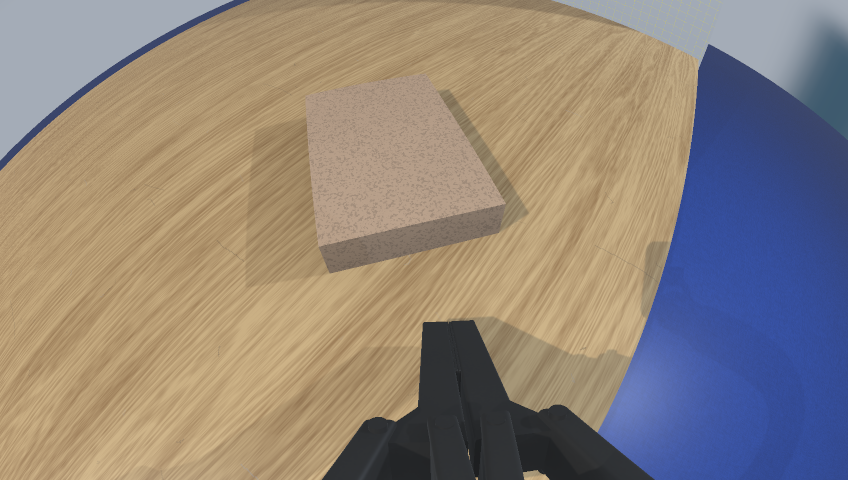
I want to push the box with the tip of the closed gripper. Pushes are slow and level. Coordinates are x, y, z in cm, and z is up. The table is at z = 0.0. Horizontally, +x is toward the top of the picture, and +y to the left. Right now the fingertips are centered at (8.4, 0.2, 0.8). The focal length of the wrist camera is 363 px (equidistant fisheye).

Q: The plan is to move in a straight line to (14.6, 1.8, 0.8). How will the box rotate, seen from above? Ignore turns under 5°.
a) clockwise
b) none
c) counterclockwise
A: b

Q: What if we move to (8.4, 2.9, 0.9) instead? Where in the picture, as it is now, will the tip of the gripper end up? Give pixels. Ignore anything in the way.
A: (379, 336)
